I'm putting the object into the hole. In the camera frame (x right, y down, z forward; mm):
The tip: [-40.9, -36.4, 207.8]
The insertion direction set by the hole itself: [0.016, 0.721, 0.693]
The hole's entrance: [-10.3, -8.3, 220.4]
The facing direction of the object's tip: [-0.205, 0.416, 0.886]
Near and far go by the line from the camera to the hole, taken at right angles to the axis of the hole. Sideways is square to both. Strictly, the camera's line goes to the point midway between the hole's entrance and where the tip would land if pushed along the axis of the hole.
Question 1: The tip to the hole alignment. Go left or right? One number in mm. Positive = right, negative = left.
28.0
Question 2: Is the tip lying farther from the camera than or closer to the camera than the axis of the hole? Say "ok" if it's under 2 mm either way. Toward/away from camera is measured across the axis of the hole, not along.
farther
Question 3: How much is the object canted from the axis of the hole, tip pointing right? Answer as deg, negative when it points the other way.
-9
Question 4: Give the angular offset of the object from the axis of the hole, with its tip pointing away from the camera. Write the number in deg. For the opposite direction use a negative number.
23
